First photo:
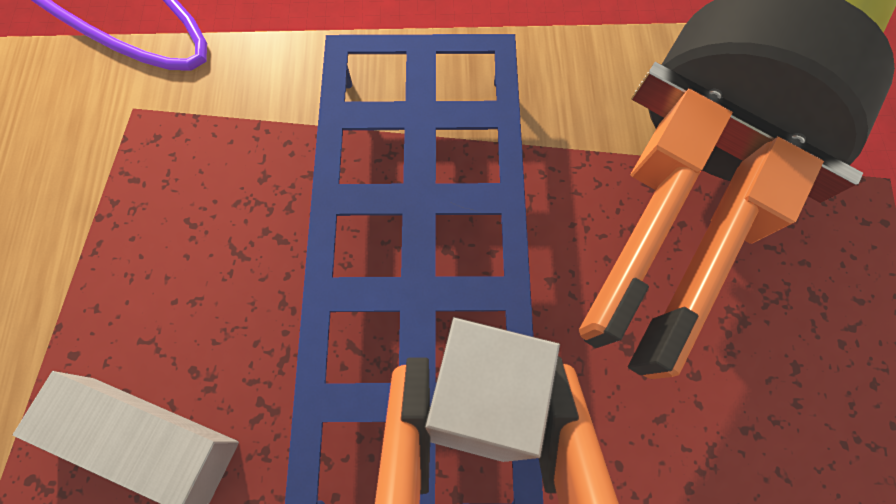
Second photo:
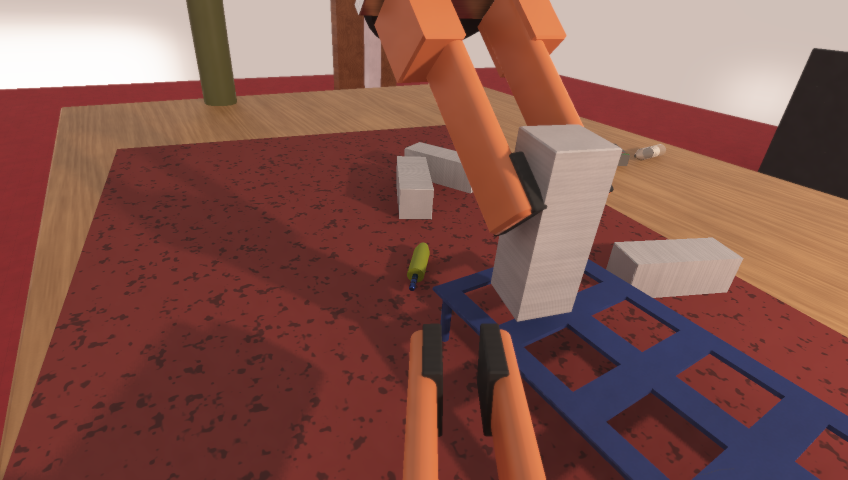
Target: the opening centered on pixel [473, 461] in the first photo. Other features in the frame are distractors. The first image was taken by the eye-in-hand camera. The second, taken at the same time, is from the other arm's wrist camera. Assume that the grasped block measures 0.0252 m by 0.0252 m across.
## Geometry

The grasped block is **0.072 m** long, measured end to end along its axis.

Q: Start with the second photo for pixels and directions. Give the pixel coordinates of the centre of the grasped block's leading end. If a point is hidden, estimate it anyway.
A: x=529, y=298
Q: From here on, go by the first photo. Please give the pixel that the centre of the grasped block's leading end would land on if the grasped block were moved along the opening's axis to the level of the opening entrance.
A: x=473, y=415
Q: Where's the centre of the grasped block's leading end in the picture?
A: x=475, y=414
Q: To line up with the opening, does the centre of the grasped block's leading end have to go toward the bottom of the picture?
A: Yes
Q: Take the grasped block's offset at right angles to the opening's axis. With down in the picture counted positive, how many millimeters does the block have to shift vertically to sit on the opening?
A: 15.6 mm
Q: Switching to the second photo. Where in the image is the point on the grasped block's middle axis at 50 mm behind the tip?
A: x=555, y=193
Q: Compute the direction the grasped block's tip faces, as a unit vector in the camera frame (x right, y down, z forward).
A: [-0.07, 0.85, 0.53]
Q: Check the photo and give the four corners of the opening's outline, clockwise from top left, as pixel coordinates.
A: x=461, y=290, x=505, y=275, x=545, y=305, x=499, y=324
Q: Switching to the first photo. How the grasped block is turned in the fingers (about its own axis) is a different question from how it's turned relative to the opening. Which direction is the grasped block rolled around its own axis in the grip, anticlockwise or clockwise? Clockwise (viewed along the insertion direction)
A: Clockwise
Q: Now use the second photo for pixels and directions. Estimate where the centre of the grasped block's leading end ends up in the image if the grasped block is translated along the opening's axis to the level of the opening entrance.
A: x=525, y=317
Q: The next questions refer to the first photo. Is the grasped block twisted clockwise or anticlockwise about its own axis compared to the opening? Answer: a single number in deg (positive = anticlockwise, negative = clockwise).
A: -15
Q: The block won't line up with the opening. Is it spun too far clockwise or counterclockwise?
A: It's spun 15° too far clockwise.
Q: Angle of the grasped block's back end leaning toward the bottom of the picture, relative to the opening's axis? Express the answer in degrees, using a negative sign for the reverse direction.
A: -3
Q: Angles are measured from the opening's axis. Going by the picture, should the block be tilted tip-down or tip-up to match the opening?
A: tip-up
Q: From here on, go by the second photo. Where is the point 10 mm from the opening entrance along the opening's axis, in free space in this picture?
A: x=505, y=280
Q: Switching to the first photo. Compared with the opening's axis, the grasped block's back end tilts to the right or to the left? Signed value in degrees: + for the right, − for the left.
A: 1
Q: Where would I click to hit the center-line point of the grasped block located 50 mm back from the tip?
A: x=486, y=396
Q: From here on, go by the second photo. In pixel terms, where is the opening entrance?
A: x=502, y=298
